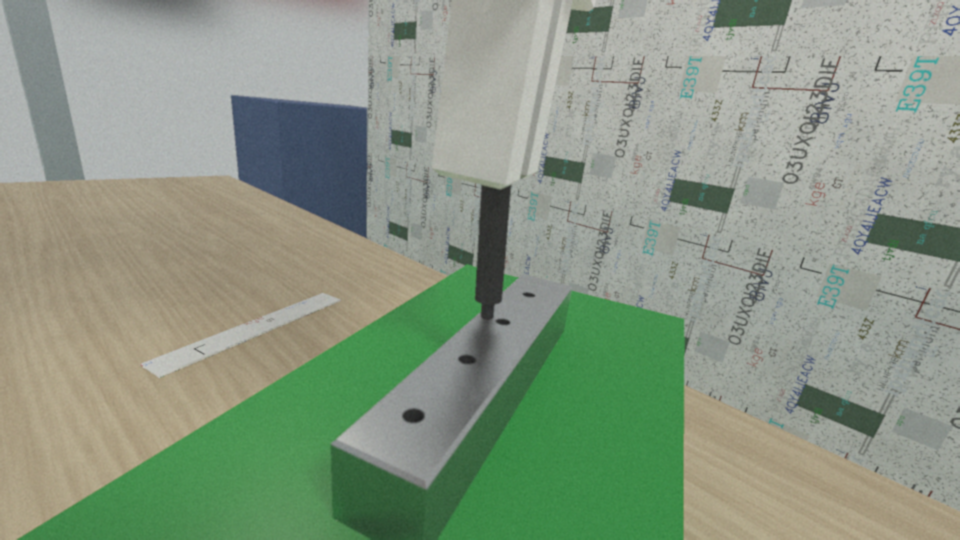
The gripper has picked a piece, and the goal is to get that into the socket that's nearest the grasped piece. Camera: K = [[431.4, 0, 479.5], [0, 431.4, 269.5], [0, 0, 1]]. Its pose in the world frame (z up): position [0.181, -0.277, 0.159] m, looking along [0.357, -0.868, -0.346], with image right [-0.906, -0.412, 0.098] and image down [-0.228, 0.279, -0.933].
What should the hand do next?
Tilt the piece's rear end 2° right, pivoting on its tip. Move the piece 4.3 mm right and 1.2 mm towards the camera. Then push it straight in.

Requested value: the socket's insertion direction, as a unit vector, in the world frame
[0.00, 0.00, -1.00]

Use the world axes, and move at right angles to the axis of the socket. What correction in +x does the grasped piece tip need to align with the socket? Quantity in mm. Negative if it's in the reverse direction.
-4.5

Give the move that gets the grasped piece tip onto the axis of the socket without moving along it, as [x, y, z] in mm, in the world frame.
[-4.5, -0.3, 0.0]
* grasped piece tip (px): (487, 317)
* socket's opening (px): (503, 321)
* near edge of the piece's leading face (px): (486, 319)
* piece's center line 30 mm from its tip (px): (494, 204)
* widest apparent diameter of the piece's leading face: 13 px
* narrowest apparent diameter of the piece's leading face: 6 px
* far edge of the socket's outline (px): (503, 318)
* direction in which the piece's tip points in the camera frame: [-0.06, 0.94, 0.34]
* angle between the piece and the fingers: 6°

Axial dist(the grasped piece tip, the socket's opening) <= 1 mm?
yes
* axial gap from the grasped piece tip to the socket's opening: 0.2 mm
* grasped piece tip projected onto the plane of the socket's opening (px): (487, 317)
